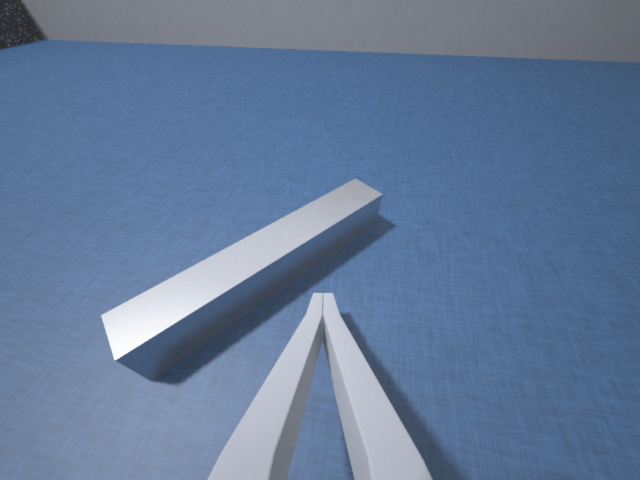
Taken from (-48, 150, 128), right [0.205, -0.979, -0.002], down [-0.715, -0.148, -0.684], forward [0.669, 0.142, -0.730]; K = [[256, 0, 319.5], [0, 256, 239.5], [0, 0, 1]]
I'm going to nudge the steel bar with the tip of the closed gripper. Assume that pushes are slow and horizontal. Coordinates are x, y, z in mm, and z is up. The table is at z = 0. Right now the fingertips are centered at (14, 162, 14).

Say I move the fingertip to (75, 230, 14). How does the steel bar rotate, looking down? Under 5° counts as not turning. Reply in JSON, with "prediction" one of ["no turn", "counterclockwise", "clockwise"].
{"prediction": "counterclockwise"}

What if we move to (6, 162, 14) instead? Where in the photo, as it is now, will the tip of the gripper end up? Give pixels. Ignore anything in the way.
(319, 319)
